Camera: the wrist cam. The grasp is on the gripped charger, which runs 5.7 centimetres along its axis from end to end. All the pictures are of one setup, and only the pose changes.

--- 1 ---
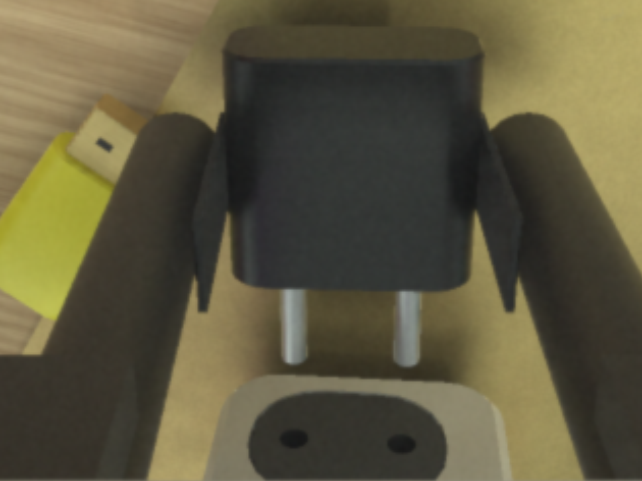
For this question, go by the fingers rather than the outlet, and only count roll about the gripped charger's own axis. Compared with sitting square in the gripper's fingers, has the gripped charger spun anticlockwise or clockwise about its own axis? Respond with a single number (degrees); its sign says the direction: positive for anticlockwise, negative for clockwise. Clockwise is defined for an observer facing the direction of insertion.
-2
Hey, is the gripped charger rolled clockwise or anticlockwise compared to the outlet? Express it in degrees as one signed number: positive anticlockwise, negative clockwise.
+2
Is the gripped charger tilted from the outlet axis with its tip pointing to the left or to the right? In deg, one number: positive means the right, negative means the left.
0
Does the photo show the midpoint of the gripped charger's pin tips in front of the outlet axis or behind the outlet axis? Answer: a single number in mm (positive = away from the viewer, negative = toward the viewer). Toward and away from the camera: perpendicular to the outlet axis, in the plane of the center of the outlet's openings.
0.0
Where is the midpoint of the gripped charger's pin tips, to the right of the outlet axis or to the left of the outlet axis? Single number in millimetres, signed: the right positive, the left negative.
+0.2
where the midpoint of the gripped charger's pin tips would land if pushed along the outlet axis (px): (348, 441)

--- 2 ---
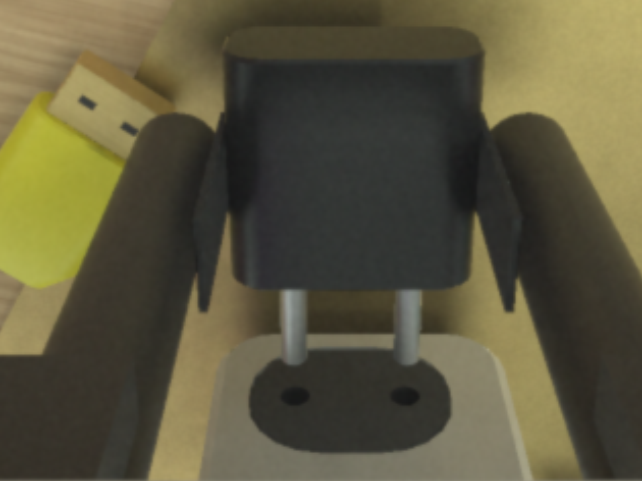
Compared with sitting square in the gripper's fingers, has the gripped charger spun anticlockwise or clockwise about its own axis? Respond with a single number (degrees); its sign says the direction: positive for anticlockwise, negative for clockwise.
0
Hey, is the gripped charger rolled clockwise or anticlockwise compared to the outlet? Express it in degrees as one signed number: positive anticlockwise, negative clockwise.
0
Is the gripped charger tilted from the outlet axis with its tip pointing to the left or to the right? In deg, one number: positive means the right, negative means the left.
0
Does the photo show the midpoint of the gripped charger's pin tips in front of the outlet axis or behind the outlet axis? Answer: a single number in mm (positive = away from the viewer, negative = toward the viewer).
0.0
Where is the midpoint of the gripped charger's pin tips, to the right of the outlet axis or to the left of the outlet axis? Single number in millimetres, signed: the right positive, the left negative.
0.0
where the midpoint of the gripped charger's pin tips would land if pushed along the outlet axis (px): (349, 395)

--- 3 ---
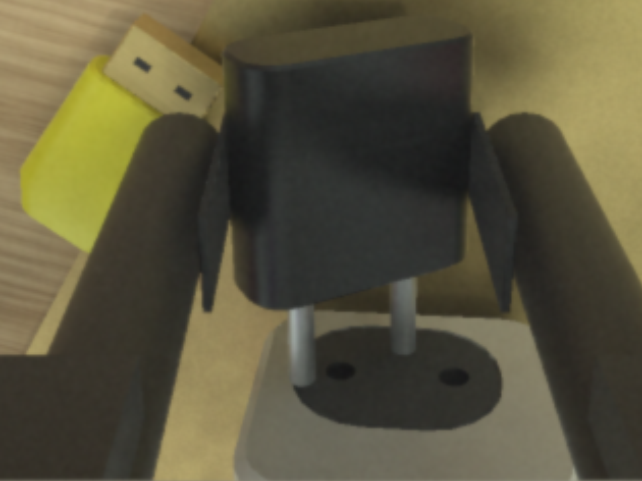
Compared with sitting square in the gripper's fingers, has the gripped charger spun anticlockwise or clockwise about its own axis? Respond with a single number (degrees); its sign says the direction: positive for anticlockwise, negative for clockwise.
+26
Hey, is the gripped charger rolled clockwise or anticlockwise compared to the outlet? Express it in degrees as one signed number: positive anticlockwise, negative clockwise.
+32
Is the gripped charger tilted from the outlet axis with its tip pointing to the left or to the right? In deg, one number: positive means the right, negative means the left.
+1
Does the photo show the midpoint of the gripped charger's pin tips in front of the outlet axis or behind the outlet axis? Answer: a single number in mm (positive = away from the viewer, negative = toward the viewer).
+0.4
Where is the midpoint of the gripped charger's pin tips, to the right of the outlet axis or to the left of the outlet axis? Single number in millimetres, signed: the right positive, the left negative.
-7.2
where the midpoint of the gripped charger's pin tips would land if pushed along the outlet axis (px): (353, 371)

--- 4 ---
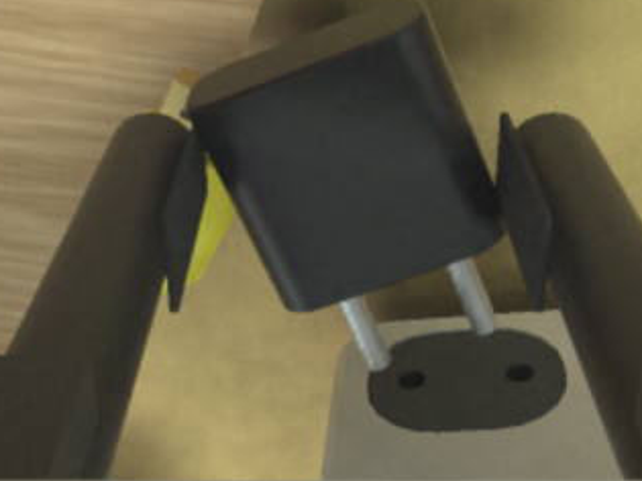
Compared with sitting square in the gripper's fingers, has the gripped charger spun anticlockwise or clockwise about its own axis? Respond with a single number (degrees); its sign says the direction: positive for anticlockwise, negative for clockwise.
0
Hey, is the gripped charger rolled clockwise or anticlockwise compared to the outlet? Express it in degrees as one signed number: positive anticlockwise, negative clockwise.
+5
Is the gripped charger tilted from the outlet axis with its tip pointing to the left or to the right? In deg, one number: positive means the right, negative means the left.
+14
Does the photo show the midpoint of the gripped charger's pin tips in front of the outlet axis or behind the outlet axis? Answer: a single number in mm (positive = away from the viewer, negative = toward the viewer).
-4.7
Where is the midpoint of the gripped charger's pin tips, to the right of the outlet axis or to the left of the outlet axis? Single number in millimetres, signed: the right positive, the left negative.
-4.8
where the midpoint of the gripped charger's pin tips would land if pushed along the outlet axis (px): (439, 396)
